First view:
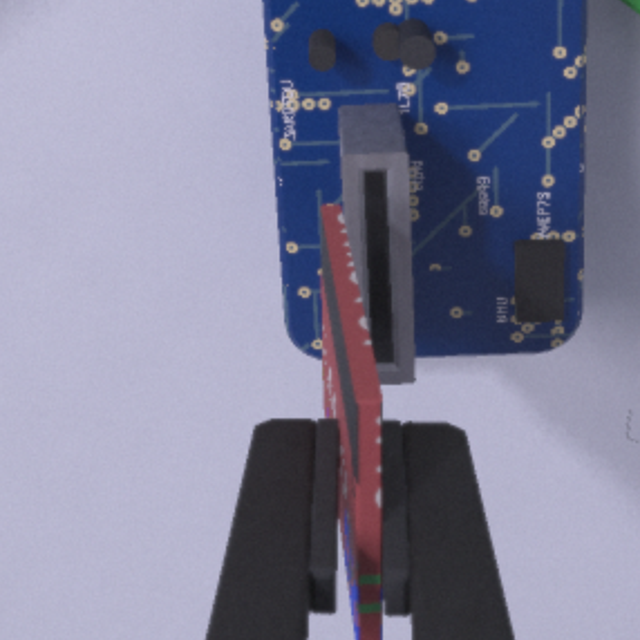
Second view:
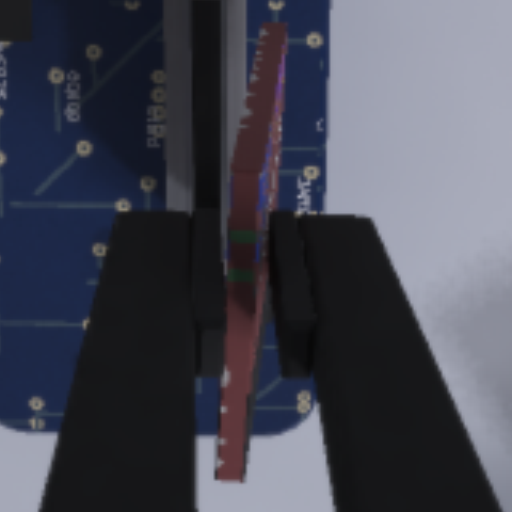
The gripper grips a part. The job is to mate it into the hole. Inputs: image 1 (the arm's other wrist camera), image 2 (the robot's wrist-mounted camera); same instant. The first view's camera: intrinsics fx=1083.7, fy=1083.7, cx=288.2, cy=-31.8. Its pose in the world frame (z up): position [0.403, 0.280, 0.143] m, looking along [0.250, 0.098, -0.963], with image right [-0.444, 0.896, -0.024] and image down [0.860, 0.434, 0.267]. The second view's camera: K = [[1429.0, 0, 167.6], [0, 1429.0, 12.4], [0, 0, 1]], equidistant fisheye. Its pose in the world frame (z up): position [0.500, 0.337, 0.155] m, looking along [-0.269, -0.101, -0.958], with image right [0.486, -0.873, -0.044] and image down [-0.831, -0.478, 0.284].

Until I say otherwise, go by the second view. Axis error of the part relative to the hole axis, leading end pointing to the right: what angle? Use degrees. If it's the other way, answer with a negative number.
5
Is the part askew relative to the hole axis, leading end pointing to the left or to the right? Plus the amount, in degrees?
Right, 5°
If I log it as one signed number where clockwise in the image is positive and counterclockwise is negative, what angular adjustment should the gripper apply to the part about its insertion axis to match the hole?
-2°
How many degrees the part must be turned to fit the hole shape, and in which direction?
2° counterclockwise
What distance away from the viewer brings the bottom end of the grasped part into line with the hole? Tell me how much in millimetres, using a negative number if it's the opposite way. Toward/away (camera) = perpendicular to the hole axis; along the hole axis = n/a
0.1
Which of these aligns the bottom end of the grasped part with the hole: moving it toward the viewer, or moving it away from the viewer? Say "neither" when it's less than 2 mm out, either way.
neither
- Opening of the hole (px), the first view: (379, 272)
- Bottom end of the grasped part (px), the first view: (331, 305)
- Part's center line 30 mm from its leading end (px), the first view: (366, 513)
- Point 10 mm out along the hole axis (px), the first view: (384, 324)
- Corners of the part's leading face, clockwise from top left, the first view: (320, 204), (340, 203), (341, 401), (322, 402)
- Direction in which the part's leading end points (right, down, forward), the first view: [-0.06, -0.26, 0.96]
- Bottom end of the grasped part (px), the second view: (267, 154)
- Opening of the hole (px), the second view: (205, 131)
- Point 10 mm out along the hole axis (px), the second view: (203, 174)
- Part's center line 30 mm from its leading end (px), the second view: (240, 322)
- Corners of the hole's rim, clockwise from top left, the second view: (190, 1), (219, 1), (219, 252), (192, 252)
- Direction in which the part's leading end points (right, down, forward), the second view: [0.13, -0.29, 0.95]
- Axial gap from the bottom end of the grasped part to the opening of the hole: 5.9 mm
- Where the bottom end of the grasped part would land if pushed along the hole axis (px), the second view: (266, 129)
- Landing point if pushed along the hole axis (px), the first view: (330, 276)
